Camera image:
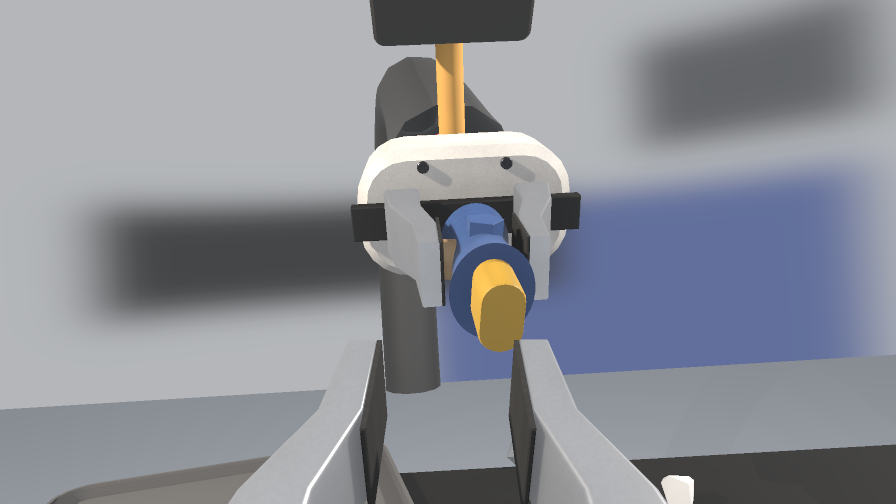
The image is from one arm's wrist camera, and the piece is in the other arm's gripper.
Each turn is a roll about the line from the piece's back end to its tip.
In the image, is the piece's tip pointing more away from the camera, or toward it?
Toward
